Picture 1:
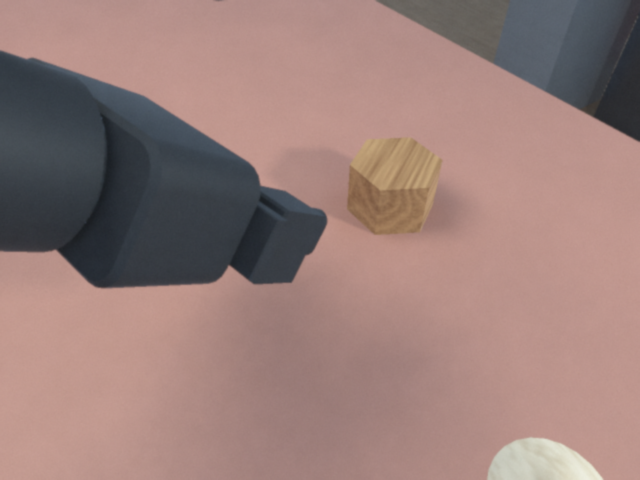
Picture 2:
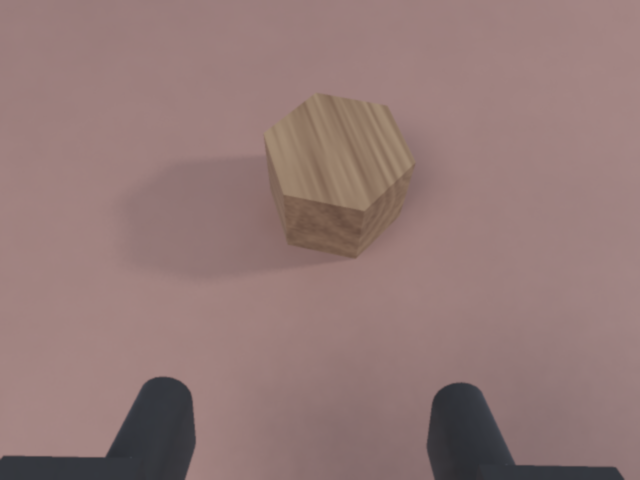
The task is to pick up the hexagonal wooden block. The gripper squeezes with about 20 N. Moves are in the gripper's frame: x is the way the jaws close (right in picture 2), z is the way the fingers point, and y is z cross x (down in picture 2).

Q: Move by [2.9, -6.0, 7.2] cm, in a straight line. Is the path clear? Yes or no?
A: Yes
